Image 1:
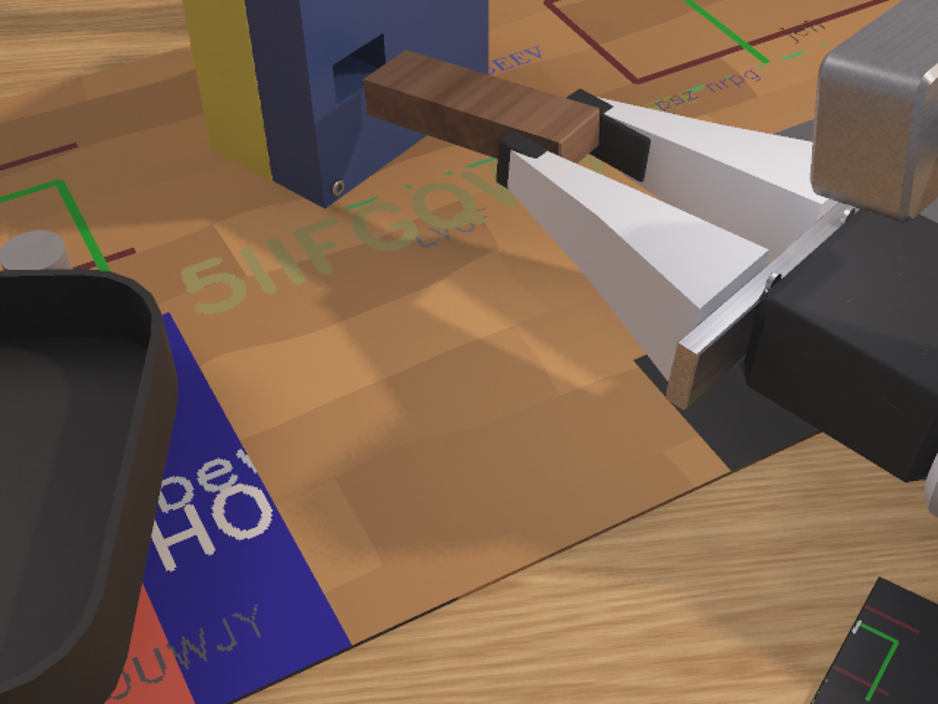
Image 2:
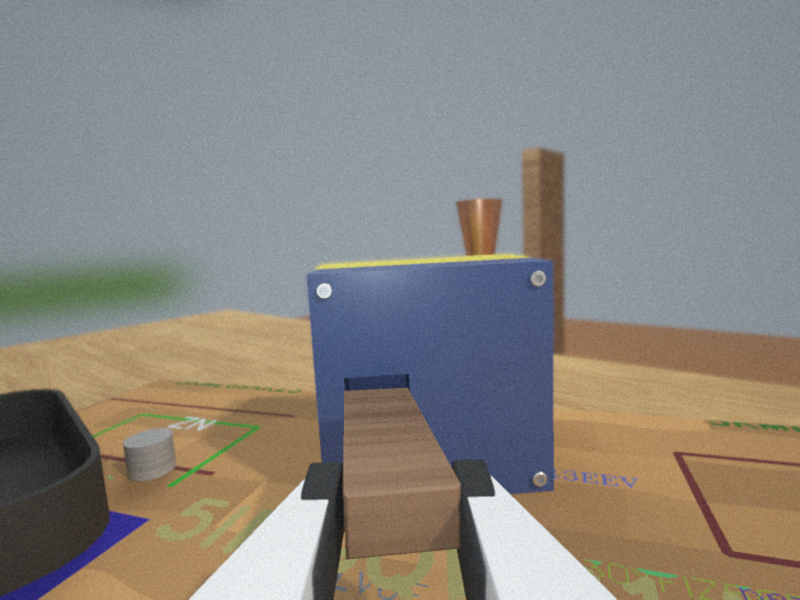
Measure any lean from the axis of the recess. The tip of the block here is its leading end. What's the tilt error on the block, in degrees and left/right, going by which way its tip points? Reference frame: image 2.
4° left
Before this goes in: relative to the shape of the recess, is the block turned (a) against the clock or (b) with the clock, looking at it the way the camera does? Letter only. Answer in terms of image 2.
b
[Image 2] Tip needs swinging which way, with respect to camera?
Toward the camera.
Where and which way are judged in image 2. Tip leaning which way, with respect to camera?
Away from the camera.
